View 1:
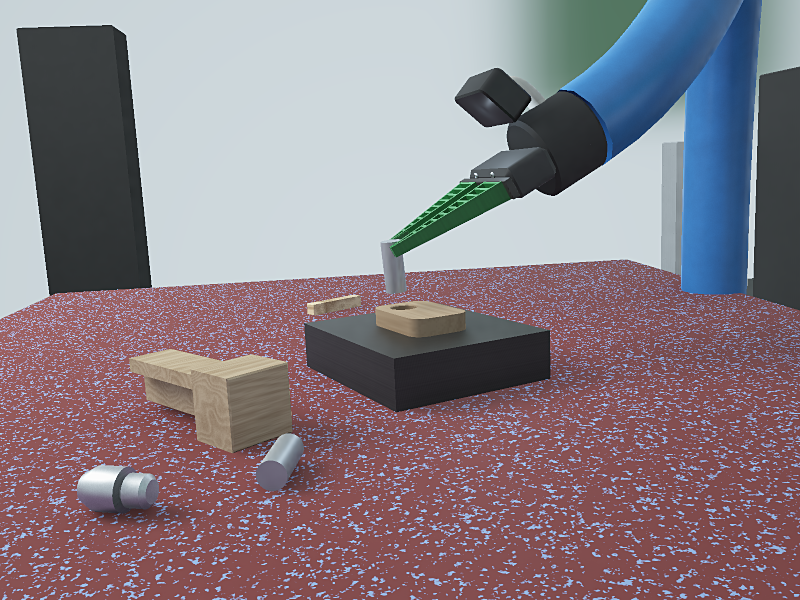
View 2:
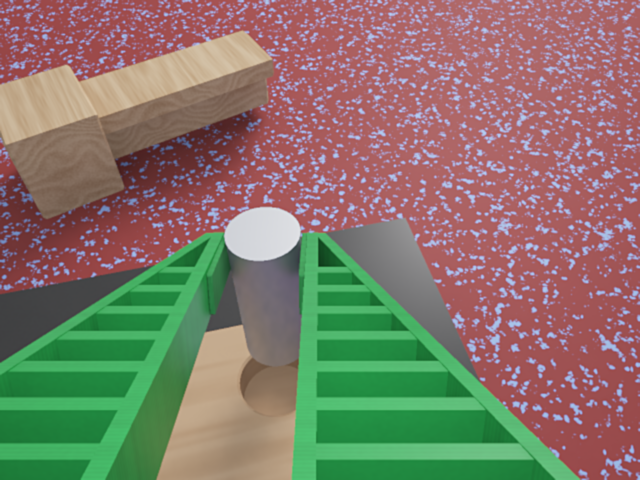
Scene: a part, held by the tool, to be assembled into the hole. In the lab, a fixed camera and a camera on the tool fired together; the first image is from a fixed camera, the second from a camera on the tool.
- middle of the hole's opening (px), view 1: [403, 307]
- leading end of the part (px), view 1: [396, 291]
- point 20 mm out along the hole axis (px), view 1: [402, 281]
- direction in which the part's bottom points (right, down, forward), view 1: [0.11, 0.97, 0.20]
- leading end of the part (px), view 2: [277, 339]
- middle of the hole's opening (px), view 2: [276, 379]
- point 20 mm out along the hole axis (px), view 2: [271, 341]
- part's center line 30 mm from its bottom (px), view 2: [266, 261]
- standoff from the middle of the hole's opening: 13 mm
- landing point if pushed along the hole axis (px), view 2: [280, 363]
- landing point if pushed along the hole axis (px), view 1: [397, 307]
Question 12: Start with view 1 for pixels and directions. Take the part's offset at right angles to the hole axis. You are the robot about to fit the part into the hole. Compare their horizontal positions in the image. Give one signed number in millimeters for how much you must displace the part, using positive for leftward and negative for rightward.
-5 mm
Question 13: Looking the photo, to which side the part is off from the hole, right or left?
Left
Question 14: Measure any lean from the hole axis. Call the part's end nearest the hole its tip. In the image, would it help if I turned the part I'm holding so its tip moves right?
No
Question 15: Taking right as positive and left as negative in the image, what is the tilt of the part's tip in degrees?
4°
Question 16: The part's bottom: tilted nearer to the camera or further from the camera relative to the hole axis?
further
